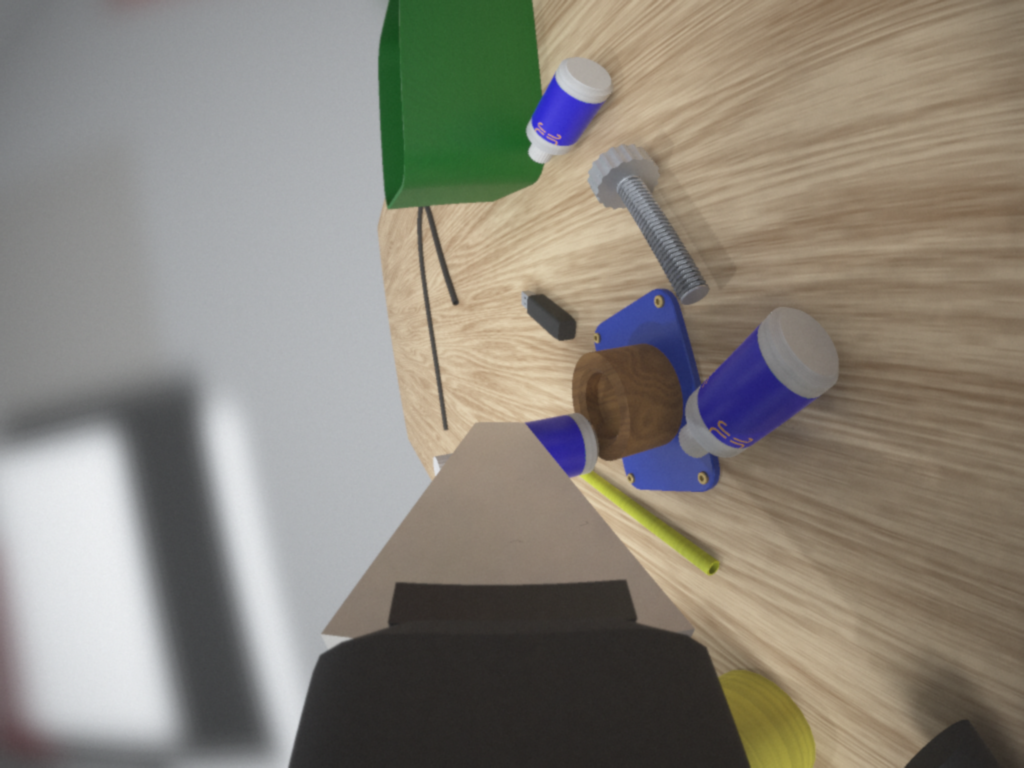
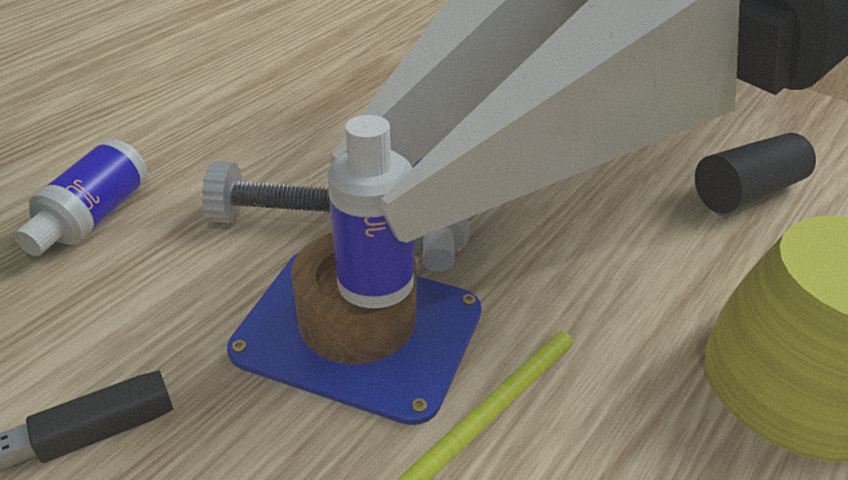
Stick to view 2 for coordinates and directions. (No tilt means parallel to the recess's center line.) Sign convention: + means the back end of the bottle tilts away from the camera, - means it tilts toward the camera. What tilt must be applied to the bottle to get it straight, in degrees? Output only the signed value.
-3
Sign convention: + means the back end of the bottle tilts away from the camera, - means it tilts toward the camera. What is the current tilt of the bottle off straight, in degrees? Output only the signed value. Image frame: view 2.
+3
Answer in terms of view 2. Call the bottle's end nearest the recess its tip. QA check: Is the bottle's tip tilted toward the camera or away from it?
The tip is tilted 3° toward the camera.
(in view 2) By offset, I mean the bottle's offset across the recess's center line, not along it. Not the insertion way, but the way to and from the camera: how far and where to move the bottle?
12.5 mm farther from the camera
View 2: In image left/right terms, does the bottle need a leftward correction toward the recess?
Yes
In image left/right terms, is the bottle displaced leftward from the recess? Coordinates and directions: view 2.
No
